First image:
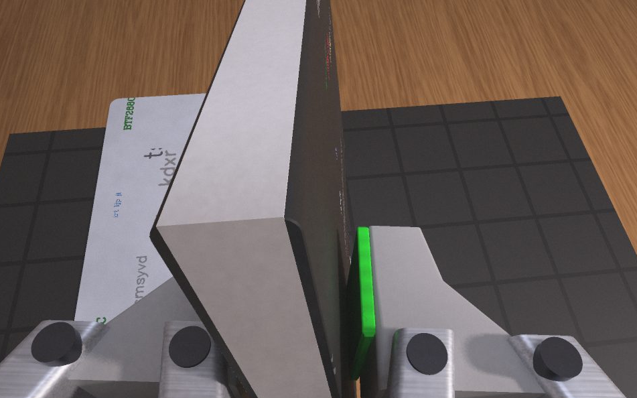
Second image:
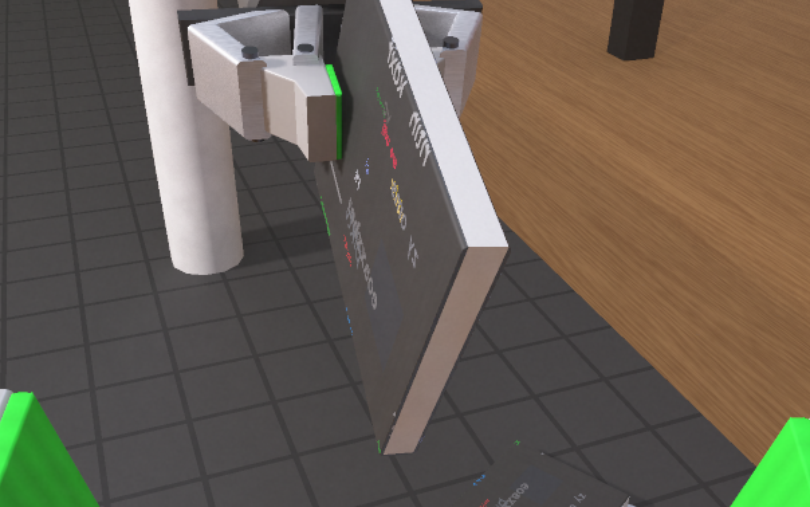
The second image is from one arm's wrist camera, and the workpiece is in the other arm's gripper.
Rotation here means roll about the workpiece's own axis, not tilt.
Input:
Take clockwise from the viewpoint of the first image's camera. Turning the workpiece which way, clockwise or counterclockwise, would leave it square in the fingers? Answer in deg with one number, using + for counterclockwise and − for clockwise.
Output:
-8.9

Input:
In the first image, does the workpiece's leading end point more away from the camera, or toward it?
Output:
away

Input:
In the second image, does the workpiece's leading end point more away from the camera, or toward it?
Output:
toward
